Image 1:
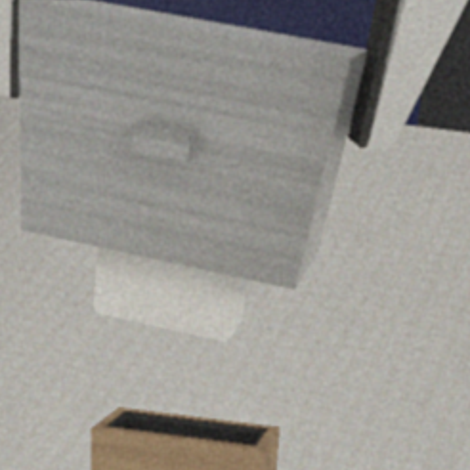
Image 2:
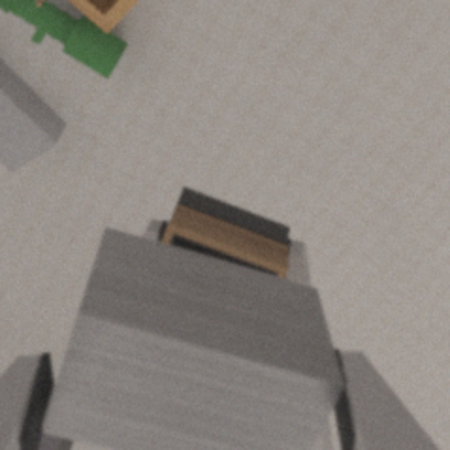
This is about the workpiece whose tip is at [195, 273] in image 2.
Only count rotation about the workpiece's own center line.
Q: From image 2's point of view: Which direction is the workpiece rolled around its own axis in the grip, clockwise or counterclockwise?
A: Clockwise

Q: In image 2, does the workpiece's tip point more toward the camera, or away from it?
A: Away
